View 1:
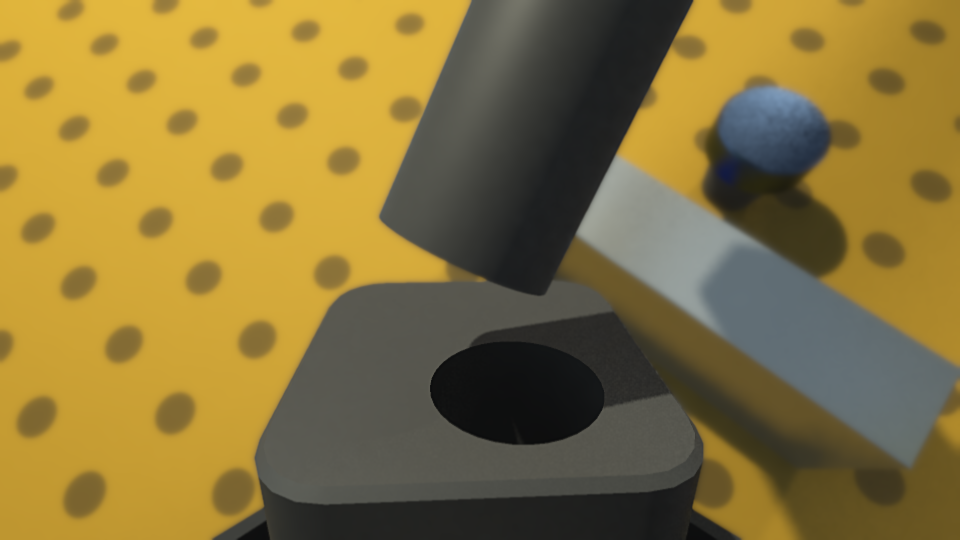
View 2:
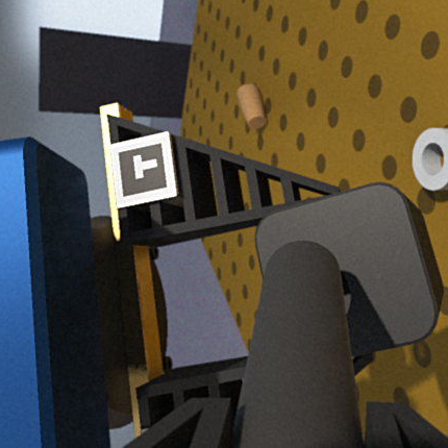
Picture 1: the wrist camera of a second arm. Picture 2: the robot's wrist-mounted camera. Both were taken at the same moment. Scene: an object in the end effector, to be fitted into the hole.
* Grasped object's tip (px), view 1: (463, 252)
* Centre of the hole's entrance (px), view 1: (516, 384)
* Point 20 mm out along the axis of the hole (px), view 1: (526, 153)
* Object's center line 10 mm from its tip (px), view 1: (517, 138)
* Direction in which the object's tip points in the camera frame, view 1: [-0.43, 0.89, 0.16]
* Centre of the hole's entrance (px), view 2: (316, 295)
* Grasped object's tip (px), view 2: (302, 276)
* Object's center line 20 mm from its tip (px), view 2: (301, 332)
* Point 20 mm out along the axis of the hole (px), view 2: (287, 306)
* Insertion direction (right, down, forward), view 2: [0.27, 0.14, 0.95]
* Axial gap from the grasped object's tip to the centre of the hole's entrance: 11.8 mm
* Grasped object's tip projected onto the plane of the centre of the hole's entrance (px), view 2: (318, 272)
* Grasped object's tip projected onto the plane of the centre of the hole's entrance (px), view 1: (464, 375)

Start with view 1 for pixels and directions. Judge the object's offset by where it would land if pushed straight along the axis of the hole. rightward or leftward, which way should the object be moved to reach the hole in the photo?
rightward

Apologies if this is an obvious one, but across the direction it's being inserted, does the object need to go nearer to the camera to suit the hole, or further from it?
nearer

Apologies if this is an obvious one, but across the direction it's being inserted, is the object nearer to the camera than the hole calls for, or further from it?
further

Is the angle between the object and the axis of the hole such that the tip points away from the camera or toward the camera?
Toward

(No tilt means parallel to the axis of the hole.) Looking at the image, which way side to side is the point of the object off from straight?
Left

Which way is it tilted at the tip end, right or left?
left
